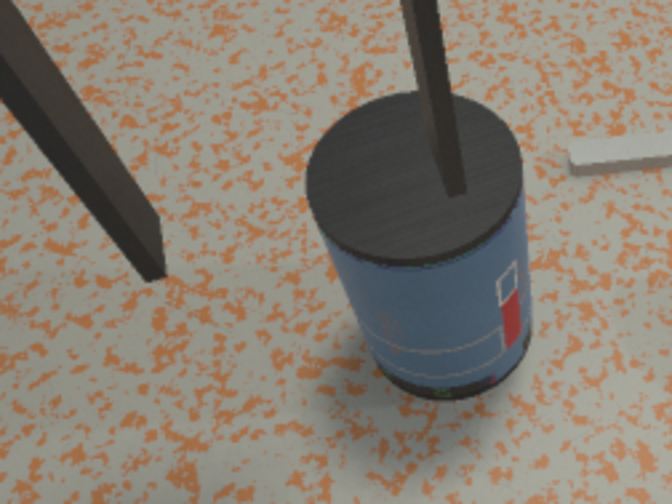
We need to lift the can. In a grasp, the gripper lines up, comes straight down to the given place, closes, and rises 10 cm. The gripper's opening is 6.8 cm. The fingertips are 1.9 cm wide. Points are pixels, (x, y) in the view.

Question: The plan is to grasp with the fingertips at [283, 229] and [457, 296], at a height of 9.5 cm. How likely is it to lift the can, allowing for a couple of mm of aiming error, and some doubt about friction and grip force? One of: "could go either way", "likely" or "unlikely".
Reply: unlikely
